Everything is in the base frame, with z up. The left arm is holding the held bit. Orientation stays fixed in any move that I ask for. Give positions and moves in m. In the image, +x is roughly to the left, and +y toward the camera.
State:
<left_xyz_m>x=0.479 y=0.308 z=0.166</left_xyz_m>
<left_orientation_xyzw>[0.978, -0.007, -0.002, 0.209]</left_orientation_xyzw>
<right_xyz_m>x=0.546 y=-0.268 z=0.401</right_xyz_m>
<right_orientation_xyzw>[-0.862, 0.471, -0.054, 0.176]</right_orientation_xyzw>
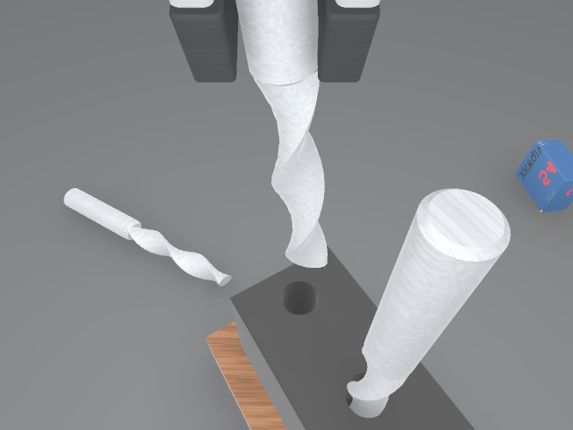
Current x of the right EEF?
0.546
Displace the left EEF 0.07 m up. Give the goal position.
x=0.479 y=0.308 z=0.236
